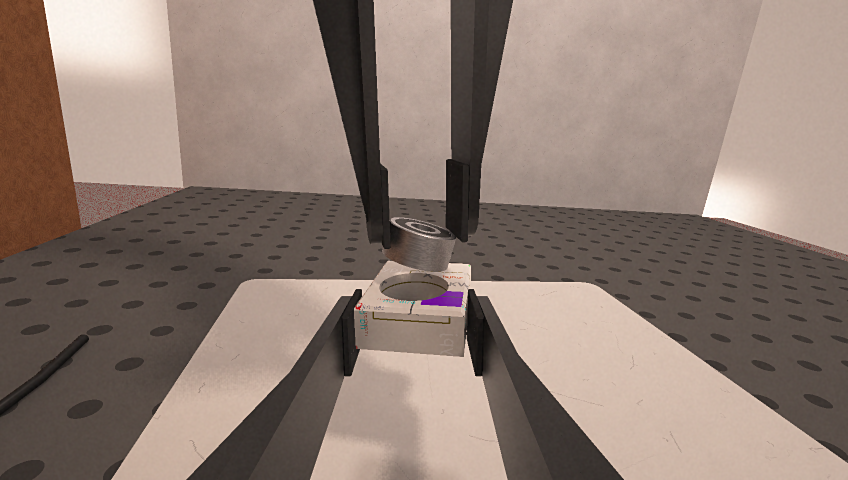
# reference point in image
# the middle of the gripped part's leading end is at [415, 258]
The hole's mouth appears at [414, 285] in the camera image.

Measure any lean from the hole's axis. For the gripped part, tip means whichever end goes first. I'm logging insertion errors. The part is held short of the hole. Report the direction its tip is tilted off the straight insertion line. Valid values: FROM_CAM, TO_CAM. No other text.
TO_CAM

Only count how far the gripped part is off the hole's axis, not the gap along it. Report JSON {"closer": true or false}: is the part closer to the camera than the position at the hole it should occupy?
{"closer": false}

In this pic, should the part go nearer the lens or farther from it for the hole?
Nearer

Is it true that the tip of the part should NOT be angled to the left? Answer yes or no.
yes

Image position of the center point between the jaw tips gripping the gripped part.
[420, 237]

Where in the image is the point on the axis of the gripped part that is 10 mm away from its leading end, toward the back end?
[421, 233]

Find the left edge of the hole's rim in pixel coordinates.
[379, 286]

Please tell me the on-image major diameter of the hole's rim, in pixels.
69 px

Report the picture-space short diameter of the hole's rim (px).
28 px

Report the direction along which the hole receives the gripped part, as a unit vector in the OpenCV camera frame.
[0.01, 0.96, 0.29]

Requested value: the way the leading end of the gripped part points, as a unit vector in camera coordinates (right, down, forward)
[-0.26, 0.94, 0.22]

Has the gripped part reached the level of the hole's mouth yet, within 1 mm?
No

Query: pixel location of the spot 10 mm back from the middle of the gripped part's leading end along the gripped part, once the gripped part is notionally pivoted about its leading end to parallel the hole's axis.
[414, 233]
